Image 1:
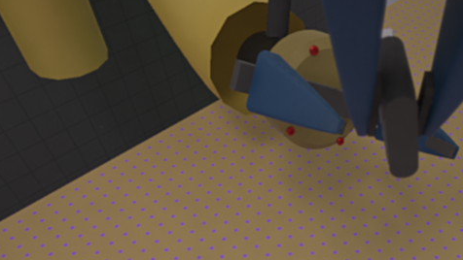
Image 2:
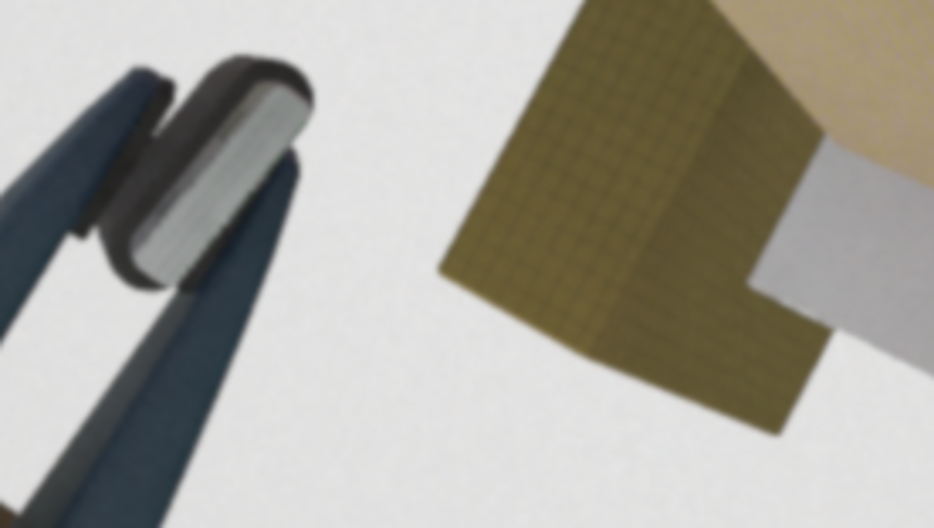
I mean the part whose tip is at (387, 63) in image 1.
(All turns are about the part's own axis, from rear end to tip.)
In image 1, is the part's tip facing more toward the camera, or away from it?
away
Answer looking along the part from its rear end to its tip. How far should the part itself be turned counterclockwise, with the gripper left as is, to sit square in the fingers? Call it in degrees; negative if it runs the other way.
-9.0
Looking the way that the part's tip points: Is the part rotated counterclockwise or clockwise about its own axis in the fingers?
counterclockwise
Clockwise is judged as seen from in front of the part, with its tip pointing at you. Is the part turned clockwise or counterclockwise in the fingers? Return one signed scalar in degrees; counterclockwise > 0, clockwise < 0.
-9.0
